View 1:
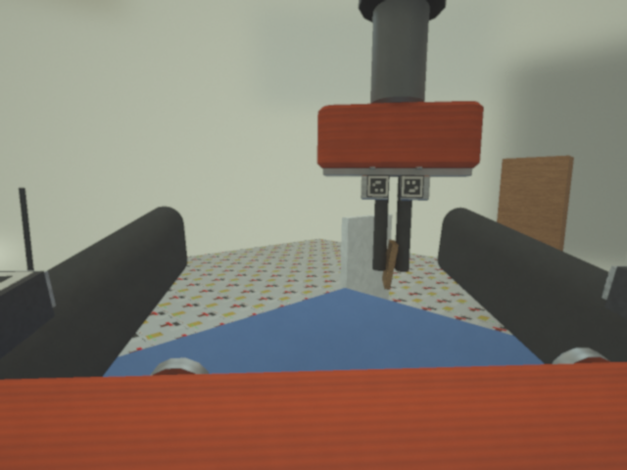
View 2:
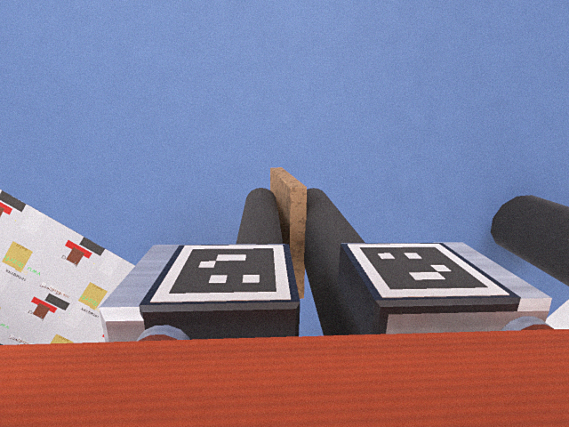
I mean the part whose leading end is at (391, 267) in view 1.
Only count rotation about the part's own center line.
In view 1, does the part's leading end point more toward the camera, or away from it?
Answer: toward
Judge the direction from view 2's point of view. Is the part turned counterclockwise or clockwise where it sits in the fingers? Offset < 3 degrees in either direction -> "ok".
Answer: counterclockwise
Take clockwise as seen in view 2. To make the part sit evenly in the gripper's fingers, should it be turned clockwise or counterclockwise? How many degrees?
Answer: 8 degrees clockwise
